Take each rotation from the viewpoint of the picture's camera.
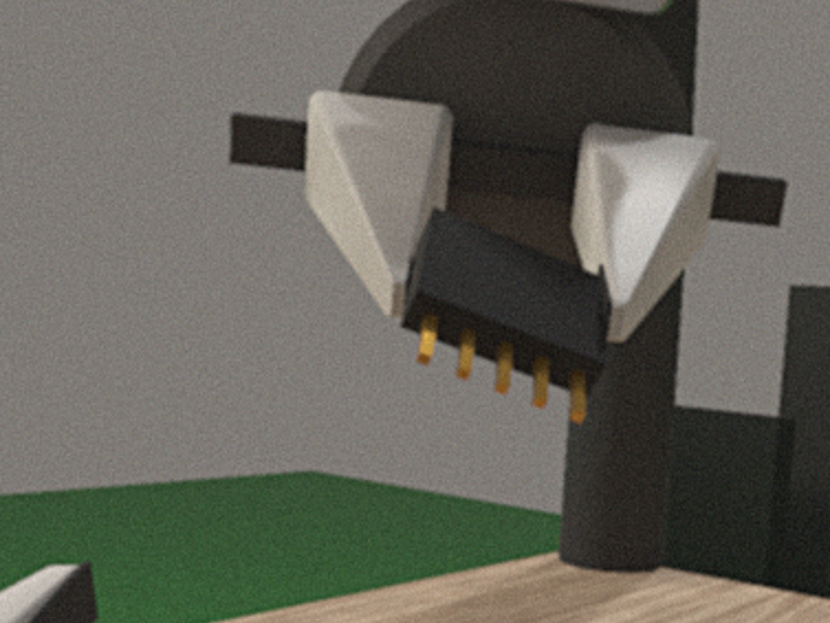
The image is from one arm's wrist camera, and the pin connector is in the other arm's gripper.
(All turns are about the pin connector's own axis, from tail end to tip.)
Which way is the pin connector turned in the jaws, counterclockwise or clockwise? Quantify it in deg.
Clockwise, 18°

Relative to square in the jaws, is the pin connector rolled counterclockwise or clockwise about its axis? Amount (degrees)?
Clockwise, 18°
